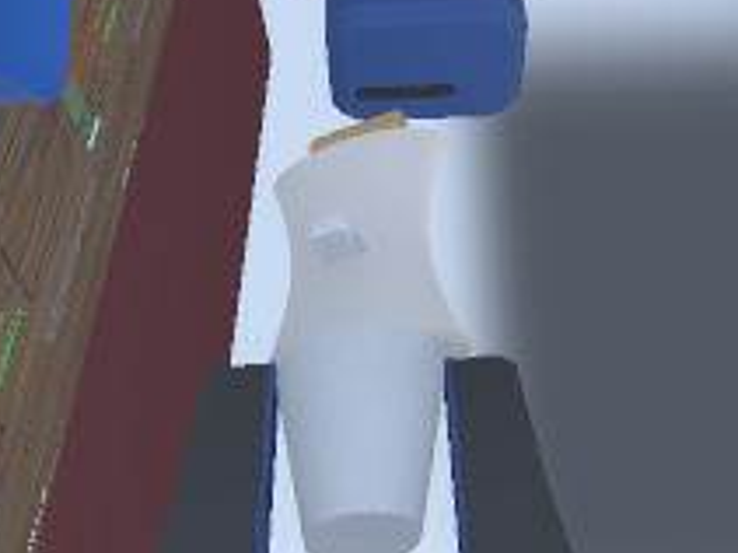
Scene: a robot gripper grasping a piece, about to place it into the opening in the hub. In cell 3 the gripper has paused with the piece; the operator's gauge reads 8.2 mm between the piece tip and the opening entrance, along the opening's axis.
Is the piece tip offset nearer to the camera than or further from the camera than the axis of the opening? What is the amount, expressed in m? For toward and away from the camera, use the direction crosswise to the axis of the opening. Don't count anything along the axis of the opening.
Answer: nearer, 0.0020 m

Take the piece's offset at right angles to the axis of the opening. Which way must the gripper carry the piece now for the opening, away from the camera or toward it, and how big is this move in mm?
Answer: Away from the camera, 2.0 mm.

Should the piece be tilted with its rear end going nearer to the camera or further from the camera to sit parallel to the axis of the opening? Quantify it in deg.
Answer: further, 8 degrees

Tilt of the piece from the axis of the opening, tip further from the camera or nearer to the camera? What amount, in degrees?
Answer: further, 8 degrees

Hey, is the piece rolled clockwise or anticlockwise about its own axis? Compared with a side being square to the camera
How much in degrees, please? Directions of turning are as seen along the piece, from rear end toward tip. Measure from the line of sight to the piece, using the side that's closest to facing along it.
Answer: anticlockwise, 23 degrees

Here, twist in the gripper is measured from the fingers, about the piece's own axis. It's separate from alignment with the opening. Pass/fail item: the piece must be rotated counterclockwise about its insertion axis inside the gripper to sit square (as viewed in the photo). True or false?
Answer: False

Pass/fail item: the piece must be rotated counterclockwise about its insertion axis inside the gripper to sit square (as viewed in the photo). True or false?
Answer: False

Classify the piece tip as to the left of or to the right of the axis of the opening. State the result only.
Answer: left

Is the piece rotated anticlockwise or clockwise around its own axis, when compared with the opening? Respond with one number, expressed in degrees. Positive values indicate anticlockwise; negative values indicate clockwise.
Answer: 21

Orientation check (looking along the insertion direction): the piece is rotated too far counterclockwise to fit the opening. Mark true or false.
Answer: True
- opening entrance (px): (405, 92)
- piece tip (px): (357, 129)
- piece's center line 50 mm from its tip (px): (362, 485)
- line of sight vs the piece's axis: 41 degrees
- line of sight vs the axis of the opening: 47 degrees
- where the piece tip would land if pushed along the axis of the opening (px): (356, 85)
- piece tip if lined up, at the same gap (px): (408, 136)
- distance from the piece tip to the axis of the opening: 0.0072 m
